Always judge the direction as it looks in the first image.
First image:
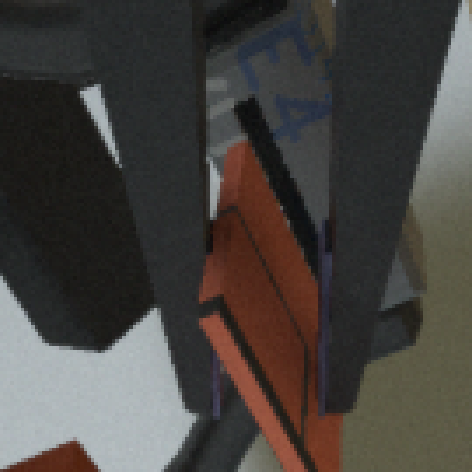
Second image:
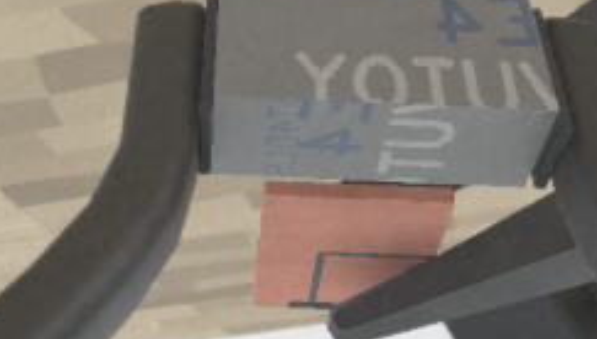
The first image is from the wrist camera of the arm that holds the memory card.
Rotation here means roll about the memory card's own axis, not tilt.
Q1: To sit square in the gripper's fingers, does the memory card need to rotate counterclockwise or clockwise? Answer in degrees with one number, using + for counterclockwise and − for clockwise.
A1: -26
